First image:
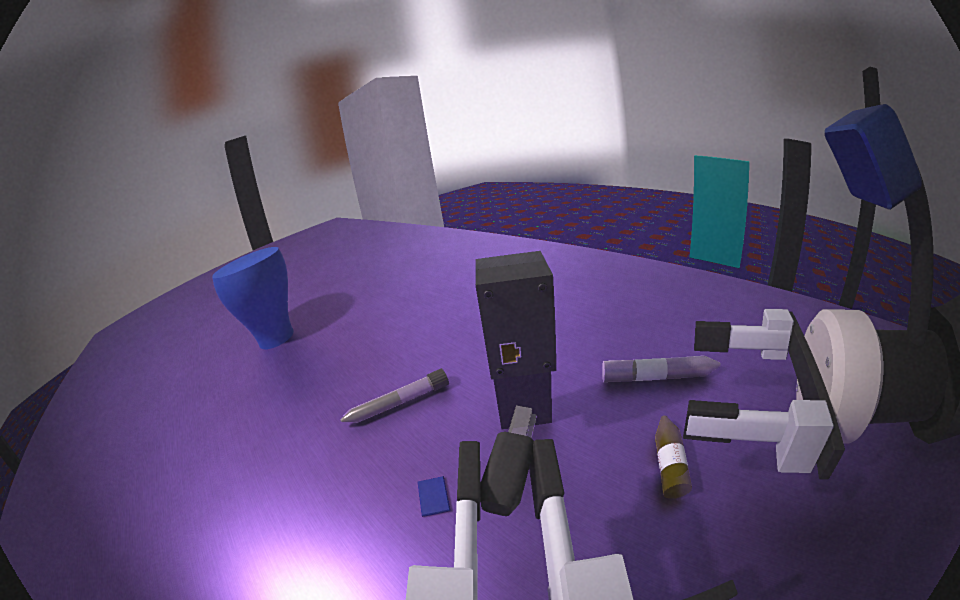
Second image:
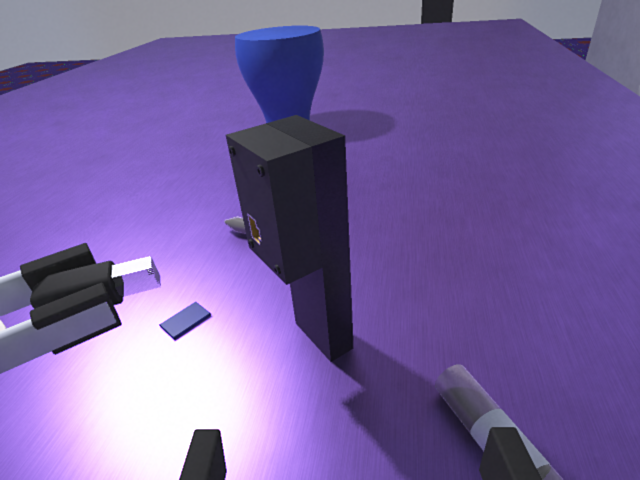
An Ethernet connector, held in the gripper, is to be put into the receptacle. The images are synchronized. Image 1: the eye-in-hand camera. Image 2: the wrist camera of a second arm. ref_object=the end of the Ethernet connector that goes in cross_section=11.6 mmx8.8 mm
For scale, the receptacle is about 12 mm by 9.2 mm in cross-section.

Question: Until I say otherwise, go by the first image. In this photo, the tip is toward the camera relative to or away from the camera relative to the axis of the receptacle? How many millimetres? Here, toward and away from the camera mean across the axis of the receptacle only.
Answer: toward, 0.4 mm
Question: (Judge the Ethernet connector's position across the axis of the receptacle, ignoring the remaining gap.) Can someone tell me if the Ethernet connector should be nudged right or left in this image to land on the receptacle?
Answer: It should be nudged left.
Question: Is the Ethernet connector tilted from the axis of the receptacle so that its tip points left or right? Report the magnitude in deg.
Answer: right, 18°
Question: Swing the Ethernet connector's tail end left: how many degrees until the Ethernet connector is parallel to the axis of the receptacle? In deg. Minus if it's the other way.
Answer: -18
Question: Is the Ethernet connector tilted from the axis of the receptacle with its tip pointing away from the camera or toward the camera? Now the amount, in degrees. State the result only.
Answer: toward, 1°
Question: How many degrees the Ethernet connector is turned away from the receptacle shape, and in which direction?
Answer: 8° clockwise
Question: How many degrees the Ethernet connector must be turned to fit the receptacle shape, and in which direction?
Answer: 8° counterclockwise
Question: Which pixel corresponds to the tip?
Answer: (523, 415)
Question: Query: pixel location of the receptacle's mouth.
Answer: (508, 353)
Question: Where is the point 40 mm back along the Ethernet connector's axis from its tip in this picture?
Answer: (498, 499)
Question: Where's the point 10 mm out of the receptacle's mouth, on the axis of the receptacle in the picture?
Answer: (510, 365)
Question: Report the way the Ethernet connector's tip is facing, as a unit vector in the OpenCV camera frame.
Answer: [0.29, -0.50, 0.82]
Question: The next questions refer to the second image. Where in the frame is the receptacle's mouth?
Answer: (253, 229)
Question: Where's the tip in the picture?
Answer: (156, 271)
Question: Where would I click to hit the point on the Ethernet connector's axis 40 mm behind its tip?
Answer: (49, 298)
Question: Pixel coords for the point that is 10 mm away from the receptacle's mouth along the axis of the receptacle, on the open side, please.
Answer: (233, 237)
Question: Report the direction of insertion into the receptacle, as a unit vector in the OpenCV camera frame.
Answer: [0.82, -0.37, 0.43]
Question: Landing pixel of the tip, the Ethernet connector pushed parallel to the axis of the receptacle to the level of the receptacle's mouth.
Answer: (256, 231)
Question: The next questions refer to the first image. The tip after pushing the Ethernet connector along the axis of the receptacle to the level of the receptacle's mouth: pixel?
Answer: (513, 352)
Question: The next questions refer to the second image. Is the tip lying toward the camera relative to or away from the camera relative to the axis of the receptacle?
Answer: toward
